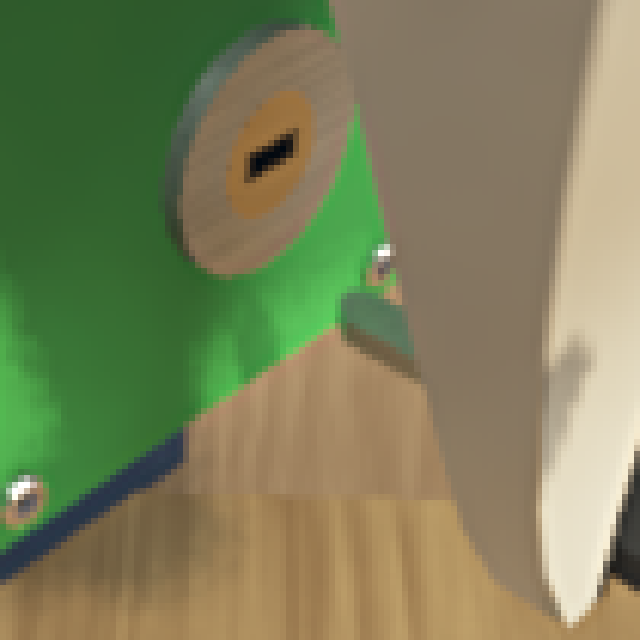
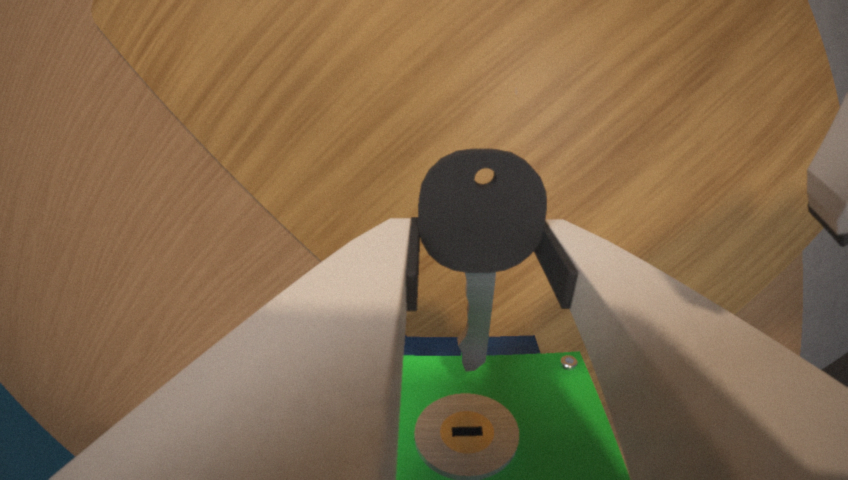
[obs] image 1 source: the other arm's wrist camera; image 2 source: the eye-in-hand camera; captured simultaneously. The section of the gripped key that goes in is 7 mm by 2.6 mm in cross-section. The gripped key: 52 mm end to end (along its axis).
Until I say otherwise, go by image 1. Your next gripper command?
Move the gripped key 9.5 mm toward the top of the picture and 7.2 mm to the near side. Then slide it straight in.
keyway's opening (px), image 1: (271, 155)
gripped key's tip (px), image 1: (344, 303)
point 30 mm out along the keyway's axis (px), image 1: (532, 281)
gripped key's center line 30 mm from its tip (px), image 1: (611, 444)
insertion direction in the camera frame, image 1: [-0.73, -0.44, 0.53]
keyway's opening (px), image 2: (467, 431)
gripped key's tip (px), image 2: (469, 367)
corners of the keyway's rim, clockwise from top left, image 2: (451, 426), (482, 426), (483, 436), (451, 436)
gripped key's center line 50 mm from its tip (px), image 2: (485, 163)
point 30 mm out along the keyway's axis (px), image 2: (478, 339)
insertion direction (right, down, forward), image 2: [0.00, 0.90, 0.44]
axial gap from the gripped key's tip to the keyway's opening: 10.5 mm
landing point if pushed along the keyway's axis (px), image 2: (466, 395)
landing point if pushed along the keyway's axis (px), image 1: (263, 260)
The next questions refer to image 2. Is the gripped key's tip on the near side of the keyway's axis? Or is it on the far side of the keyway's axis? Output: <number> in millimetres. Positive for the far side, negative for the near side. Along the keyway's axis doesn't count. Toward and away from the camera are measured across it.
11.9
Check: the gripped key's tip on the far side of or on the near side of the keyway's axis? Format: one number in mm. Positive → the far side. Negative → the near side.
11.9
